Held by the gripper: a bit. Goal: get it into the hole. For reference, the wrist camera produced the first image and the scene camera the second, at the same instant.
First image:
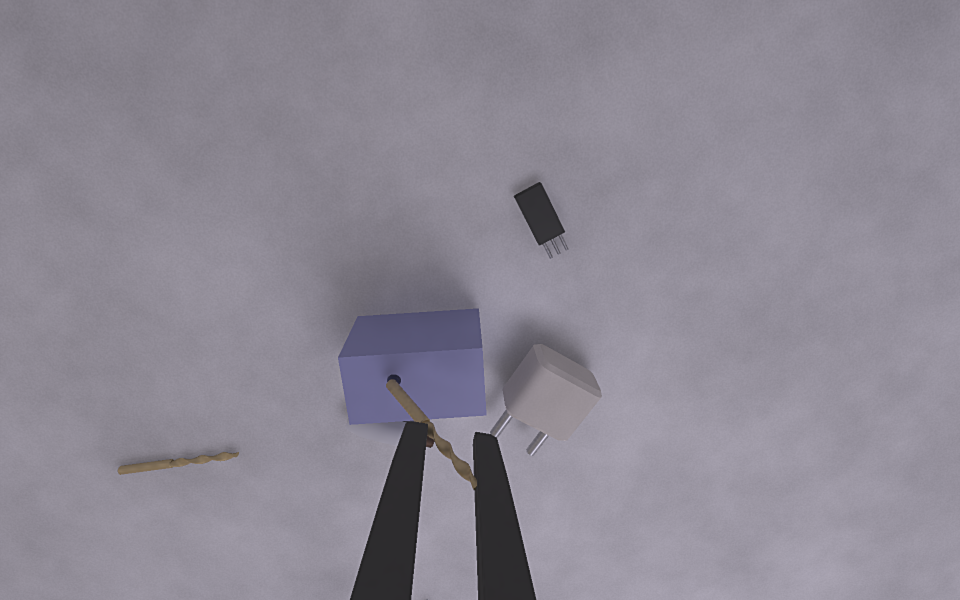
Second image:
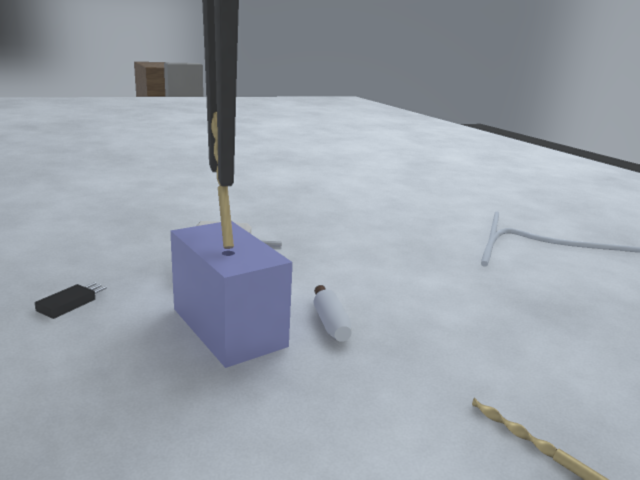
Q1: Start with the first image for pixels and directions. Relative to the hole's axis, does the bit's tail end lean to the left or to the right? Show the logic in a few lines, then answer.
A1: Leading end at [390, 383]
50 mm back along its center line: [470, 476]
If it were straight, that would be at [366, 481]
The difference has a component of 102.6 px to the right
At about 3.66 px/mm, that's 102.6 / 3.66 = 28.0 mm
Its tail end leans asin(28.0 / 50) = 34° that way, so its leading end points to the left
Answer: Right
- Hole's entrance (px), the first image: [394, 380]
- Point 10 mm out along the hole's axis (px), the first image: [390, 395]
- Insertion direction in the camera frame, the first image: [-0.04, -0.36, 0.93]
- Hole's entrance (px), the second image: [228, 253]
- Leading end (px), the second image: [228, 248]
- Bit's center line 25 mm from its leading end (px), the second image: [222, 184]
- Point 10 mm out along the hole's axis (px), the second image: [228, 228]
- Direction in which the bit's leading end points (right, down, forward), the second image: [0.13, 0.97, -0.18]
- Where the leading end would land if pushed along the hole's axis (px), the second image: [228, 254]
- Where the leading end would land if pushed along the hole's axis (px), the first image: [391, 380]
